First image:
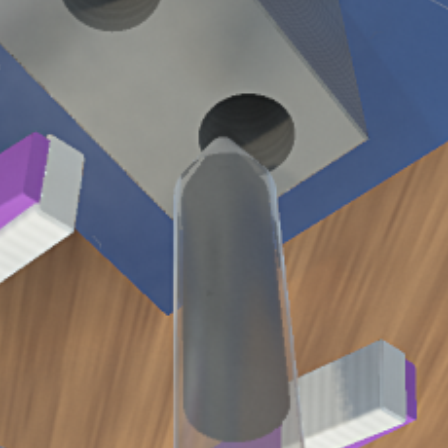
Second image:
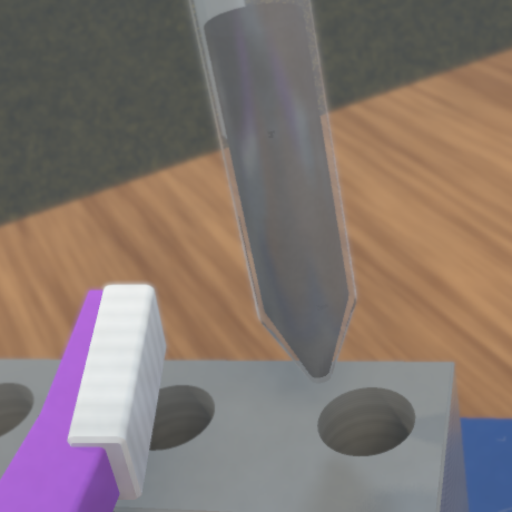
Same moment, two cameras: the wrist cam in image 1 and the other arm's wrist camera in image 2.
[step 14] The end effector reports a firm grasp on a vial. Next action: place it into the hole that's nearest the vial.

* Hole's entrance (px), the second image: [366, 420]

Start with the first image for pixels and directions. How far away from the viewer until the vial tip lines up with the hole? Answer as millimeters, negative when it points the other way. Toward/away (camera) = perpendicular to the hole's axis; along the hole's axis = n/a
4.4

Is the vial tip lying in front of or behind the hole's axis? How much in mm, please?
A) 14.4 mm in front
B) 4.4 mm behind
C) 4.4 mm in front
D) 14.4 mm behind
C
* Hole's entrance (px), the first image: [246, 136]
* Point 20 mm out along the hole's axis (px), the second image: [349, 317]
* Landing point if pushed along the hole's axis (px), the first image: [220, 114]
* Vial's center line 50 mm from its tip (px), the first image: [234, 368]
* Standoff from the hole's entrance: 9.6 mm
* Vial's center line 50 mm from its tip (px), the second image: [262, 67]
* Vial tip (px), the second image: [320, 375]

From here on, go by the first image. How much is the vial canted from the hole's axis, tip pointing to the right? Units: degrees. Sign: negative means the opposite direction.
0
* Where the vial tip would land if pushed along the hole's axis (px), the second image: [329, 423]
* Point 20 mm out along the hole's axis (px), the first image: [252, 209]
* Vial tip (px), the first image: [222, 147]
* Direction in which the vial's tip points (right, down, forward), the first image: [0.00, -0.68, 0.73]

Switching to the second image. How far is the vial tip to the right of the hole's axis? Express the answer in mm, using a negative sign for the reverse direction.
-5.8

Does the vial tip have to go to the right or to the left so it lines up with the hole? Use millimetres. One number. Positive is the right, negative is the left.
5.8
